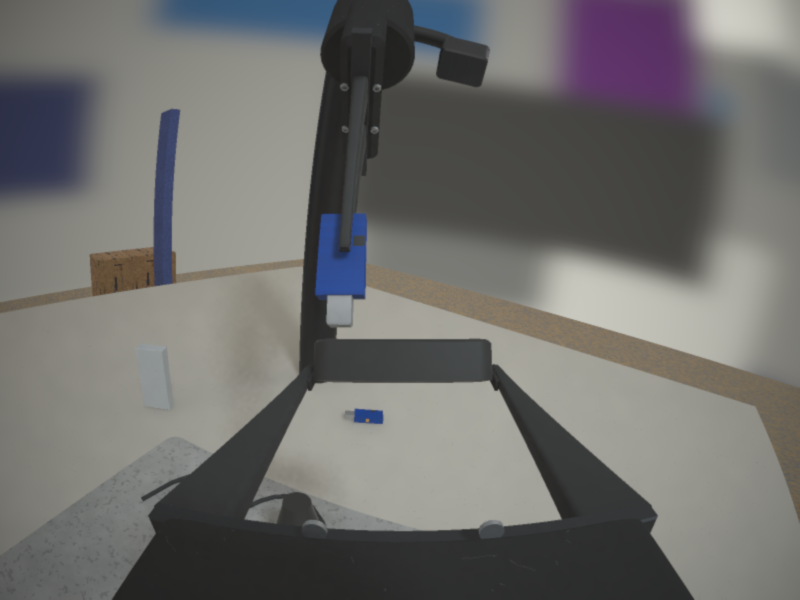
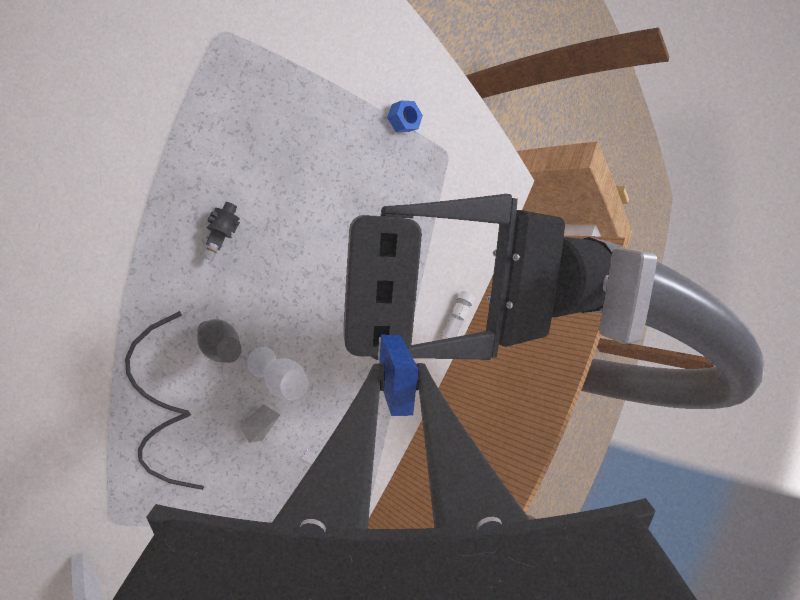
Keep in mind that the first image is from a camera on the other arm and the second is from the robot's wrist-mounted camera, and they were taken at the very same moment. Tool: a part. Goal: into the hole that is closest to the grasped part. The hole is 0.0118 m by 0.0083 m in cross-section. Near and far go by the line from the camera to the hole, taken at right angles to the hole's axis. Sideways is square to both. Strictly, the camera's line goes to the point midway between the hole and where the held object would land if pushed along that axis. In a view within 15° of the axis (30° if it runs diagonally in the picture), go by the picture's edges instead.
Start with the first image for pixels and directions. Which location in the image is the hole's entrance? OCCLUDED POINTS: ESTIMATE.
[345, 343]

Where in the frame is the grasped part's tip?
[339, 326]

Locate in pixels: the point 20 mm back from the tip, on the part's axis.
[341, 282]

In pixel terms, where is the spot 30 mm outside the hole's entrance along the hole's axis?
[347, 277]

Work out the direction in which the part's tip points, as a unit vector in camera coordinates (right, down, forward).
[0.00, 0.97, -0.23]

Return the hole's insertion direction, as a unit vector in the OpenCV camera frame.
[0.00, 0.97, -0.23]

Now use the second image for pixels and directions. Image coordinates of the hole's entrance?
[381, 336]

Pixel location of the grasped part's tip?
[385, 346]

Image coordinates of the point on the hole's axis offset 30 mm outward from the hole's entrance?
[390, 358]

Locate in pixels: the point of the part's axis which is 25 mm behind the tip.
[393, 365]

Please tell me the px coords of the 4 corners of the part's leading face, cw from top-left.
[379, 337], [392, 337], [390, 355], [378, 355]

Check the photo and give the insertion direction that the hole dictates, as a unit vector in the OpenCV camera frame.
[-0.19, -0.24, 0.95]

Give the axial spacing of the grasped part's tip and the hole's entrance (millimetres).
7.6

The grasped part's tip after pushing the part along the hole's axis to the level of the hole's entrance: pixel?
[383, 341]

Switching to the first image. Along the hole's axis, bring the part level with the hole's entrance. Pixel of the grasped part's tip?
[339, 343]

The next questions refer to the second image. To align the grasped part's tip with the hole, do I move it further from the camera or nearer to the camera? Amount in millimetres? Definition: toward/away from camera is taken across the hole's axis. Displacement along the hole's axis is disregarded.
3.0 mm nearer

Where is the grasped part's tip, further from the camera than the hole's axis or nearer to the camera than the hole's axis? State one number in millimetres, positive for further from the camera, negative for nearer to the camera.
3.0

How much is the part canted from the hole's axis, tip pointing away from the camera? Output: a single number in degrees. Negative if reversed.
0

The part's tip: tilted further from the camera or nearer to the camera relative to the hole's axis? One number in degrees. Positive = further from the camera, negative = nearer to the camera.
0

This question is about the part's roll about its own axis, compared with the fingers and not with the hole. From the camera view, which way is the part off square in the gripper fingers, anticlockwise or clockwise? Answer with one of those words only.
clockwise

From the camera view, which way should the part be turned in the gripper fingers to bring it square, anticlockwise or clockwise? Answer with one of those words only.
anticlockwise
